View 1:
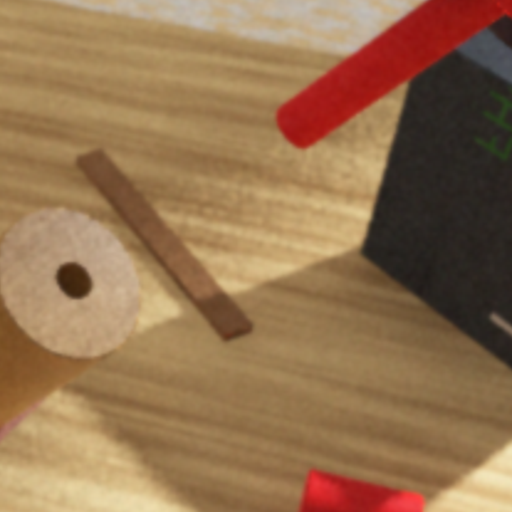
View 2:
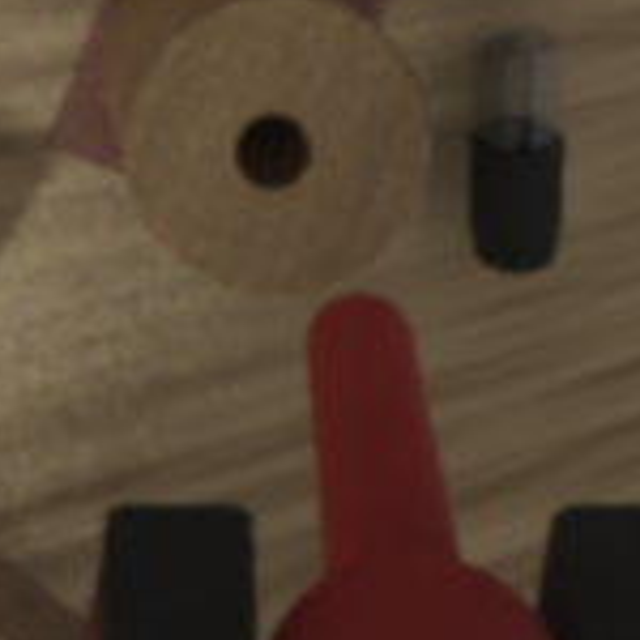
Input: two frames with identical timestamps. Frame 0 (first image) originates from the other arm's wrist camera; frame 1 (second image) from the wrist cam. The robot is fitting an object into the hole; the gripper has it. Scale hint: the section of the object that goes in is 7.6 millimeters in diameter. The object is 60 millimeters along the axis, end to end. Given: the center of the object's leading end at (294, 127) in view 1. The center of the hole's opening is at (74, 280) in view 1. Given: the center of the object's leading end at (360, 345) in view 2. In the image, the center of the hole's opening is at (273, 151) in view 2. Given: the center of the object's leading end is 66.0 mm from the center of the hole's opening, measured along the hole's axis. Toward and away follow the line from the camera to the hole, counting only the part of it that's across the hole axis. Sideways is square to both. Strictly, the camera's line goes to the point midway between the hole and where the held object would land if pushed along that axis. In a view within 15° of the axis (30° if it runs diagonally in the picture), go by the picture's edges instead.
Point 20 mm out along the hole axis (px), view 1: (125, 239)
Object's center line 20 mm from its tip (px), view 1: (399, 53)
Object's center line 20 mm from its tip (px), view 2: (382, 501)
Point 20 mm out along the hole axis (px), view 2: (302, 195)
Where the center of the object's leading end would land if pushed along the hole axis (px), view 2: (244, 152)
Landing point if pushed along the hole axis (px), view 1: (87, 288)

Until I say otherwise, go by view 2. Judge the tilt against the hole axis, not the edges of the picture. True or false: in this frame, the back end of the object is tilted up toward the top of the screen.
False

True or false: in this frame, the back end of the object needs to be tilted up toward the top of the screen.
True

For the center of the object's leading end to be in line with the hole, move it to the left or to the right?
Right

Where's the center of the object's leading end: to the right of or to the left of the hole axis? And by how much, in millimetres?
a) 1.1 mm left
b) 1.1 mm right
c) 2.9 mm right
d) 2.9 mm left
d

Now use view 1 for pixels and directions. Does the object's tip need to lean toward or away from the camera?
It needs to lean away from the camera.

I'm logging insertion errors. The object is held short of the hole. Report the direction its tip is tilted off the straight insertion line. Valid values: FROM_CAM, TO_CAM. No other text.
TO_CAM
